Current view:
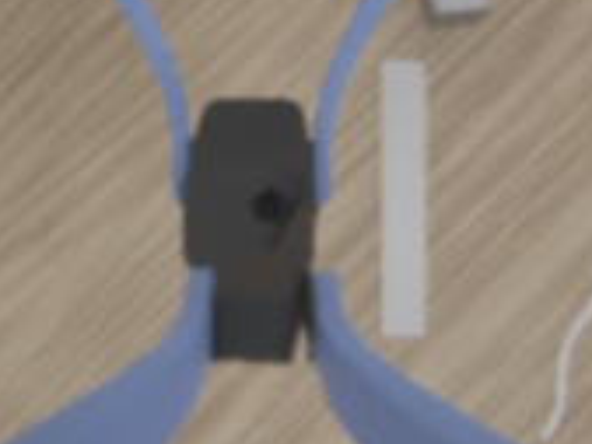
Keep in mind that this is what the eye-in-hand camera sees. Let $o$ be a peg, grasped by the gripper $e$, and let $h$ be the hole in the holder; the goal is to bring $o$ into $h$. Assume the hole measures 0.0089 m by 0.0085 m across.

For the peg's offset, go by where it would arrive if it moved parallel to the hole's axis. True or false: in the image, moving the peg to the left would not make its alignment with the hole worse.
True
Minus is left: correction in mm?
-7.7 mm
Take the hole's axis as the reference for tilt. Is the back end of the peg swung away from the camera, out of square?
No
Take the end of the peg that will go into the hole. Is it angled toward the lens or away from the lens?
Away from the lens
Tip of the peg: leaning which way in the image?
Right
